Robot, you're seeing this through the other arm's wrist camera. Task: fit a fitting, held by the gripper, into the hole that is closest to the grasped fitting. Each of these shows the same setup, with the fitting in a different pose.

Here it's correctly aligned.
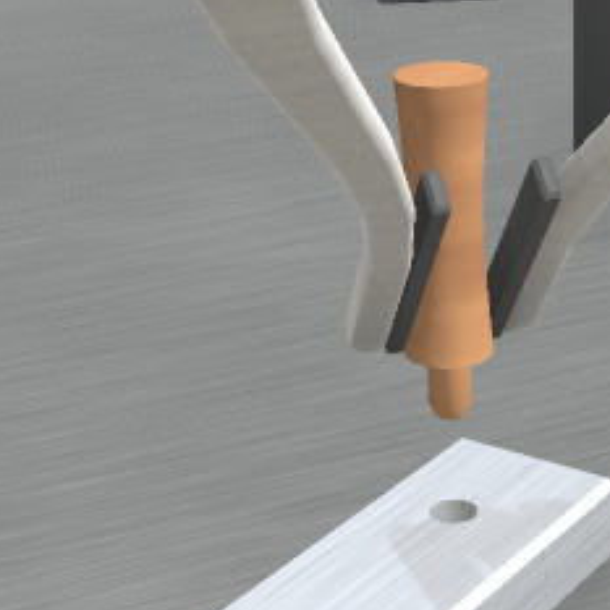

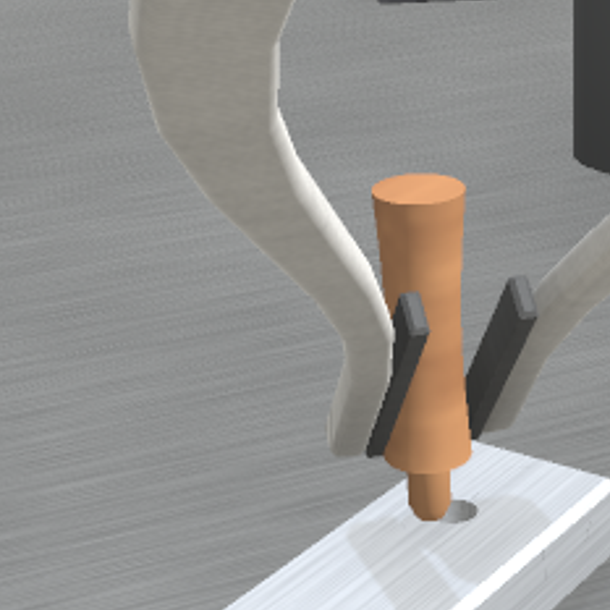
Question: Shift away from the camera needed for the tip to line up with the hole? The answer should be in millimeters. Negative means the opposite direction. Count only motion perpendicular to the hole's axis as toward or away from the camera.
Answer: 1
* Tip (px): (430, 514)
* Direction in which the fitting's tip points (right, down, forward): [0.01, 0.92, 0.40]

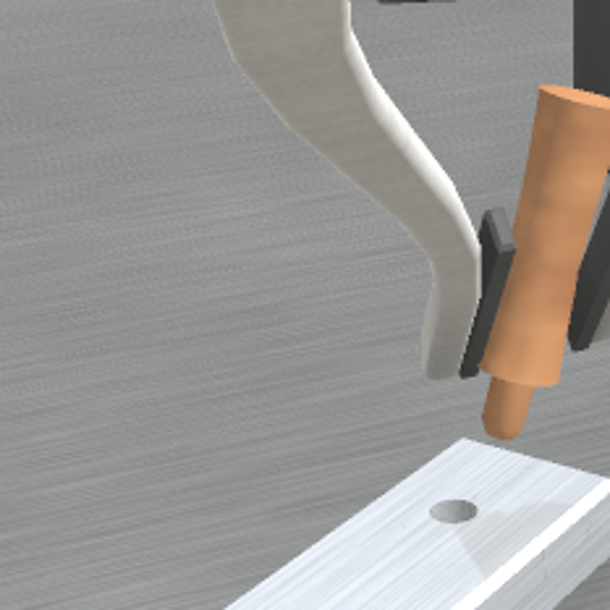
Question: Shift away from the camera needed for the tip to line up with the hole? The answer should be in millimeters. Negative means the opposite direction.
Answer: 1
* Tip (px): (499, 434)
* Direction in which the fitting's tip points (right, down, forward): [-0.24, 0.94, 0.26]

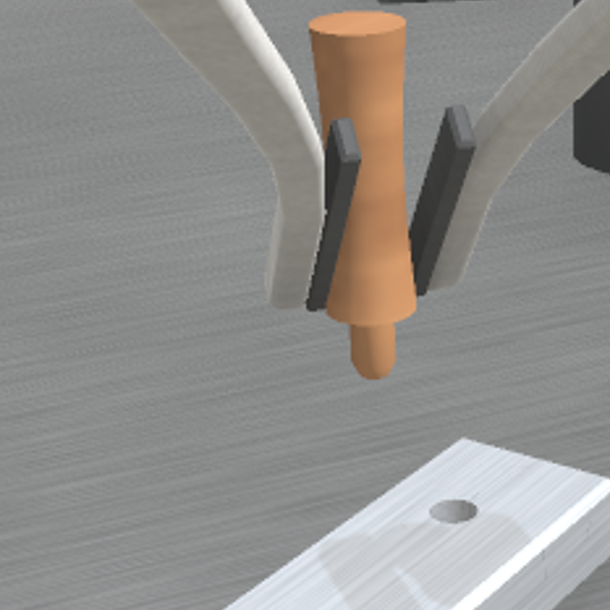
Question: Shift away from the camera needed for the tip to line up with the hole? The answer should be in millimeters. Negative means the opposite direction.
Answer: 1
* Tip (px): (374, 373)
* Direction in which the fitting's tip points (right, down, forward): [0.01, 0.92, 0.40]
